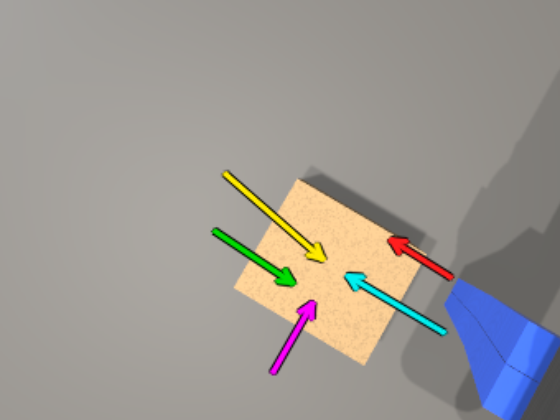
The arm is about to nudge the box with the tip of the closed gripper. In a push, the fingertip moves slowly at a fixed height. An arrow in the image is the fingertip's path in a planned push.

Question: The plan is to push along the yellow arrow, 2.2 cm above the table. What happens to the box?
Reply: It slides along with almost no turn.
